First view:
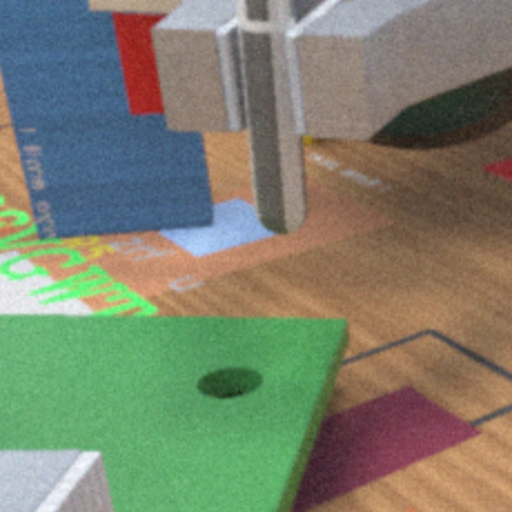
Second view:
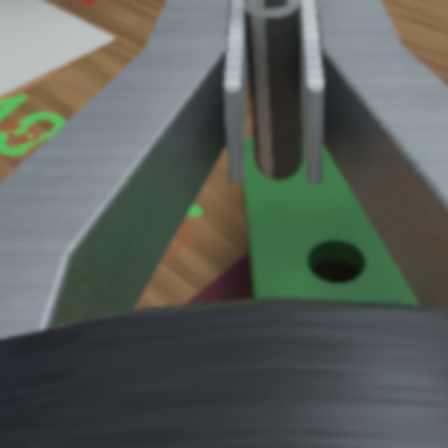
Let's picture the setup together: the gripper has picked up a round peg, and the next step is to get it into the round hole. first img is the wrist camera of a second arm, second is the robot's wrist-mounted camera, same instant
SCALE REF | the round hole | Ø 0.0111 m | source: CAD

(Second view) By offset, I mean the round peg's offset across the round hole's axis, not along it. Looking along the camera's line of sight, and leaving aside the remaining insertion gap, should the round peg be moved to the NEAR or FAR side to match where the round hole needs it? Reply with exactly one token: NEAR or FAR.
FAR
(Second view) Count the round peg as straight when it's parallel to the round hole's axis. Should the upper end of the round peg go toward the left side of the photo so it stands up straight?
No
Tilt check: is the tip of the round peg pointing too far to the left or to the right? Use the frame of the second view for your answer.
right
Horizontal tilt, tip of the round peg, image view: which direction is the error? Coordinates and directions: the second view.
Right
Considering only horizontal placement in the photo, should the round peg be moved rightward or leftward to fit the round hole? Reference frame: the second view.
It should be moved rightward.
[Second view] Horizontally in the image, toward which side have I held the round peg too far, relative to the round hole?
The left.
